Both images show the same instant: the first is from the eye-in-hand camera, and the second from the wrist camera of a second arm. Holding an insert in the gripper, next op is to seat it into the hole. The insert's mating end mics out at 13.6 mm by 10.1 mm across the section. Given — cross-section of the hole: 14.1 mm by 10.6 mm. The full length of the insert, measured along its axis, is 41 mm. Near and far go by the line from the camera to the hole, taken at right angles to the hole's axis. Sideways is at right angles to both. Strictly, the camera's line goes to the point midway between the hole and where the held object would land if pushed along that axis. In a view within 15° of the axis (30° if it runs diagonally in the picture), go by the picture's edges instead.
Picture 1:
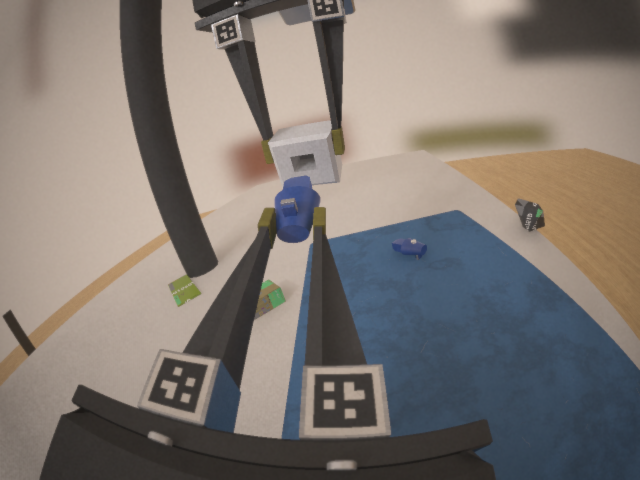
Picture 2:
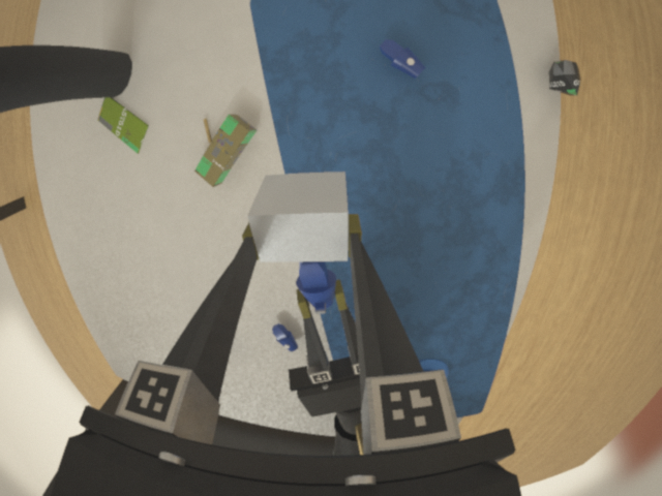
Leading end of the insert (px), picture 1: (299, 181)
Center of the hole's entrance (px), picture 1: (303, 163)
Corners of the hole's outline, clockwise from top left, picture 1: (290, 156), (313, 153), (317, 169), (294, 172)
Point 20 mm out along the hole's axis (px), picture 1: (297, 179)
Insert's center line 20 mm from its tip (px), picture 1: (296, 203)
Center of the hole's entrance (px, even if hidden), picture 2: (306, 241)
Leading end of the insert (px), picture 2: (309, 259)
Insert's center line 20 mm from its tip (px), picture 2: (316, 282)
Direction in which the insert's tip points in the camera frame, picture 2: [-0.13, -0.68, -0.72]
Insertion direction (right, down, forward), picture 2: [-0.04, -0.74, -0.67]
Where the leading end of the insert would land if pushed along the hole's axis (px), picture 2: (306, 236)
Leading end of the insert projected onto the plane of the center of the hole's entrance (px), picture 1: (304, 168)

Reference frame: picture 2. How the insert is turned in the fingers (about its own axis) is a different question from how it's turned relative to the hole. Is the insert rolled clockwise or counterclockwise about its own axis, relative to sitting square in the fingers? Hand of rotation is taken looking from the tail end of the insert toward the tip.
Counterclockwise

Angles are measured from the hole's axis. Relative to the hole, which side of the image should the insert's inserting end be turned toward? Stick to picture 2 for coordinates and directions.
Right

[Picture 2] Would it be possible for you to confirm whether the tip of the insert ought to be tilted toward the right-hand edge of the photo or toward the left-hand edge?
It ought to be tilted toward the right-hand edge.

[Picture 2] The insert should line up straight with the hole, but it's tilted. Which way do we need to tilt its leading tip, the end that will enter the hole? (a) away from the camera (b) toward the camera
a

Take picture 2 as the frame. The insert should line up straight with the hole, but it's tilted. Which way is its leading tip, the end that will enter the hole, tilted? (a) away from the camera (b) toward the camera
b

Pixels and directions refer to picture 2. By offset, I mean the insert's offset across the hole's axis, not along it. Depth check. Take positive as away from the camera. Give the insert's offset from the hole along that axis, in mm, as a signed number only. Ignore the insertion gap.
+3.4

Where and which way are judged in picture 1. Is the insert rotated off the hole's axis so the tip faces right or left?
Left

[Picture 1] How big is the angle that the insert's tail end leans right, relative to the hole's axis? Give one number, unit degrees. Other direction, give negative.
7

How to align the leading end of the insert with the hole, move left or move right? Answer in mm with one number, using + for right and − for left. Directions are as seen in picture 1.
-1.7

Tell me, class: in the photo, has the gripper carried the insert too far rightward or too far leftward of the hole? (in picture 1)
It has carried it too far rightward.
